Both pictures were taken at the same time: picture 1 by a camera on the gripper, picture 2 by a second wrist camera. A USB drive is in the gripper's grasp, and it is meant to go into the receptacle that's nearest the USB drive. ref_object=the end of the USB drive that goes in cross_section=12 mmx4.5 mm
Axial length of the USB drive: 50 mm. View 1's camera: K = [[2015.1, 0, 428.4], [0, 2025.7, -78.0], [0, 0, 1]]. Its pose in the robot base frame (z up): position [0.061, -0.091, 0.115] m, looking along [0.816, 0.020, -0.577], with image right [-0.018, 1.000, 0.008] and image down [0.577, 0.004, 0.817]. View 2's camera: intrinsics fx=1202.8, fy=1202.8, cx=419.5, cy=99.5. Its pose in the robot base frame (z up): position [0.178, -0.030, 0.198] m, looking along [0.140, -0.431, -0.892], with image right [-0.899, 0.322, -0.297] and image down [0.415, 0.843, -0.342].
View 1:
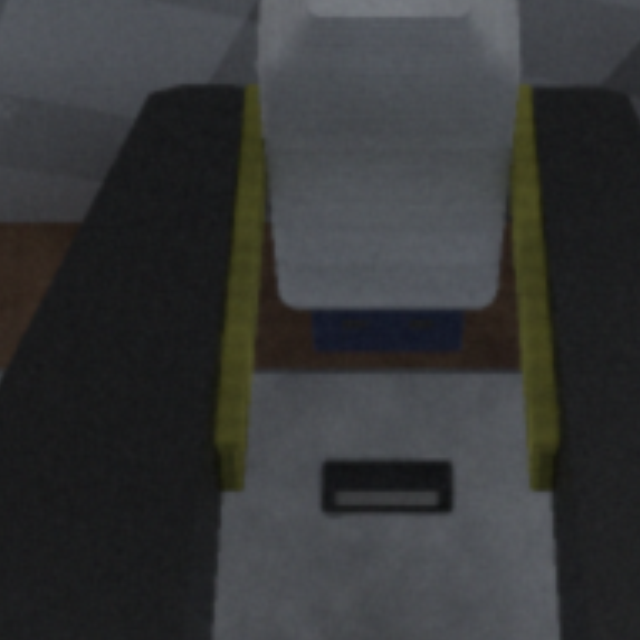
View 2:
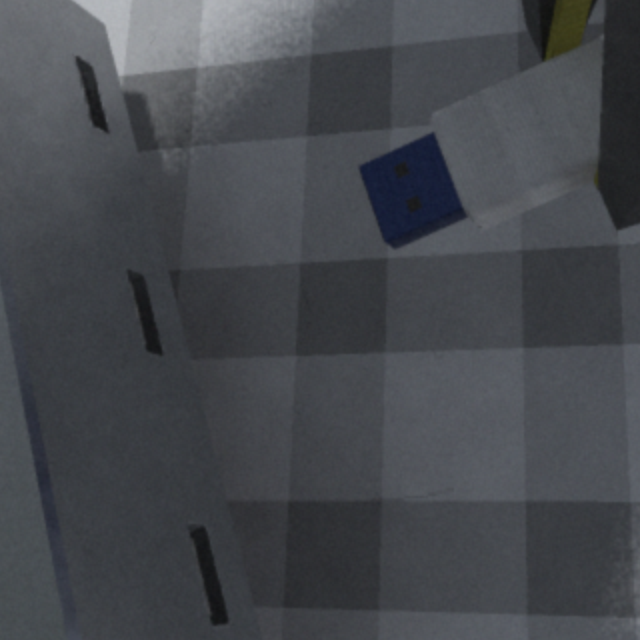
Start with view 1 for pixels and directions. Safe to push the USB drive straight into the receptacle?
Yes. It's lined up and straight, so guide it straight in.
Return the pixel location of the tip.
(387, 327)
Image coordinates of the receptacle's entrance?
(387, 486)
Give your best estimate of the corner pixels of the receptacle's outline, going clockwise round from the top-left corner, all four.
(321, 459), (453, 459), (453, 513), (319, 513)
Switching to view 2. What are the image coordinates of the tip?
(375, 208)
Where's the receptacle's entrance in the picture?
(144, 312)
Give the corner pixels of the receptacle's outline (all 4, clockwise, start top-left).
(125, 267), (143, 275), (164, 357), (145, 351)
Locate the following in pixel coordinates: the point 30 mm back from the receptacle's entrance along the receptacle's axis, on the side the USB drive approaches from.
(332, 227)
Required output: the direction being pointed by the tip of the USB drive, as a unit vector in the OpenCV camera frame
[-0.90, 0.41, 0.14]
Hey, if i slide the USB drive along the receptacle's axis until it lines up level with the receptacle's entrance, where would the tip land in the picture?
(144, 312)
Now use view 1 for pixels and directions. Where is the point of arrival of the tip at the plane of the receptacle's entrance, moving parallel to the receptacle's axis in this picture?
(387, 486)
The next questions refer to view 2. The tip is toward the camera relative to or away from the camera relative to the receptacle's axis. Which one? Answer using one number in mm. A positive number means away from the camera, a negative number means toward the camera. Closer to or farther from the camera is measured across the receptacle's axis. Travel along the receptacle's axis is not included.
0.0
